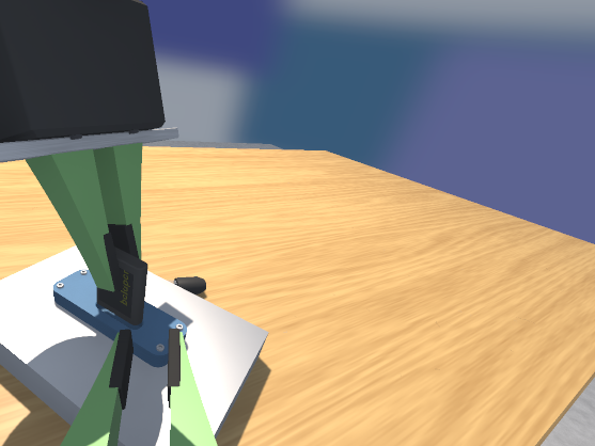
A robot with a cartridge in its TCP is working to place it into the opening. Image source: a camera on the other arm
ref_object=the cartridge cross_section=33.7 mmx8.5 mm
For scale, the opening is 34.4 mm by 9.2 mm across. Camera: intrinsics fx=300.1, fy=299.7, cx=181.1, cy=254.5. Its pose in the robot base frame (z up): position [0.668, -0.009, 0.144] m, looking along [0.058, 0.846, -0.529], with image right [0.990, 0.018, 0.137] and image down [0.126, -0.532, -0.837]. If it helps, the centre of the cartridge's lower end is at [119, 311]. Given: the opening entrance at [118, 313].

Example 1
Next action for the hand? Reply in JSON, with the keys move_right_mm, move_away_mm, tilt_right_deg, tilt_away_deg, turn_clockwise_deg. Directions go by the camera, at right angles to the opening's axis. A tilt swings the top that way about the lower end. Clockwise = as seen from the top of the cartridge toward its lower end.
{"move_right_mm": -0.1, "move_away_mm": -0.2, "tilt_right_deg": 0, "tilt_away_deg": 0, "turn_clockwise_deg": 0}

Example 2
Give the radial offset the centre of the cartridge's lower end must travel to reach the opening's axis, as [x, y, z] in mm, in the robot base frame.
[-0.1, -0.2, 0.0]

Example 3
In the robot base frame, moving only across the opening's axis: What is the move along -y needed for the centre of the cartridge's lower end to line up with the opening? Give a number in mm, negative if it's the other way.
0

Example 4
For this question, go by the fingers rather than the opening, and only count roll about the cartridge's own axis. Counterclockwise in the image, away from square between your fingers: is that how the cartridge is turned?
Yes

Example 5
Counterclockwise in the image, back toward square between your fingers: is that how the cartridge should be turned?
No

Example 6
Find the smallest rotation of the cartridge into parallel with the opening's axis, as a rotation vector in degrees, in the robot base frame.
[0, 0, 0]

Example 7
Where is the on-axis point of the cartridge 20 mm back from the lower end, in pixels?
[120, 285]

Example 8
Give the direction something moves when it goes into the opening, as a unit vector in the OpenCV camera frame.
[-0.14, 0.84, 0.53]

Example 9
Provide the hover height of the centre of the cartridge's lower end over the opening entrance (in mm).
2 mm

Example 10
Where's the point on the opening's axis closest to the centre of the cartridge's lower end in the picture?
[119, 311]

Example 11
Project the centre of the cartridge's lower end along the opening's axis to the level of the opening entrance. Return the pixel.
[119, 313]

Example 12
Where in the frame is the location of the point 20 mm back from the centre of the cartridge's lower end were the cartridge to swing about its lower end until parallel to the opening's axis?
[120, 285]
